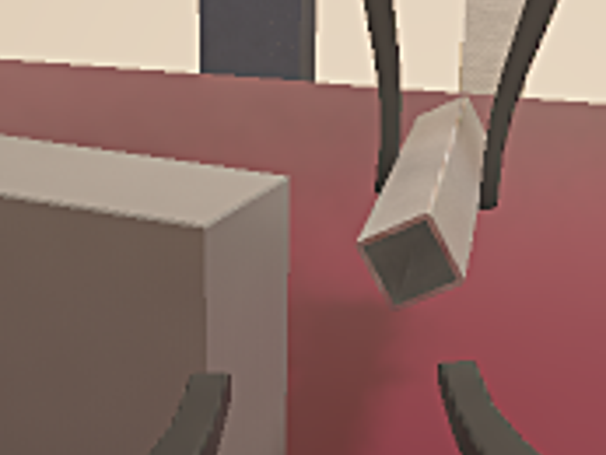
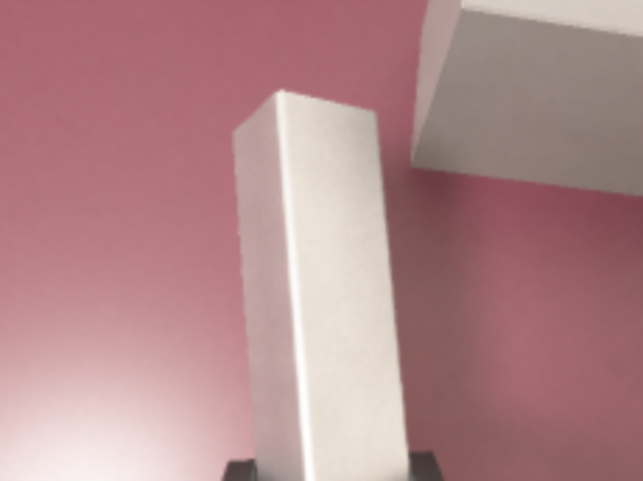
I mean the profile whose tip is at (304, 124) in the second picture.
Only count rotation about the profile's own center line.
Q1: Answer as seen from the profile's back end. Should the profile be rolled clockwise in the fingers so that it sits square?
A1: No

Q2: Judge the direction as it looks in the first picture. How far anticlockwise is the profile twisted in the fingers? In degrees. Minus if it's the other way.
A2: 29.6

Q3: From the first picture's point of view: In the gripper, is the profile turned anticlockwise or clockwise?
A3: Anticlockwise

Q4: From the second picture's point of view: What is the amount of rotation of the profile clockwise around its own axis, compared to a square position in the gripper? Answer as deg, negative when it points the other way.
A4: 29.6
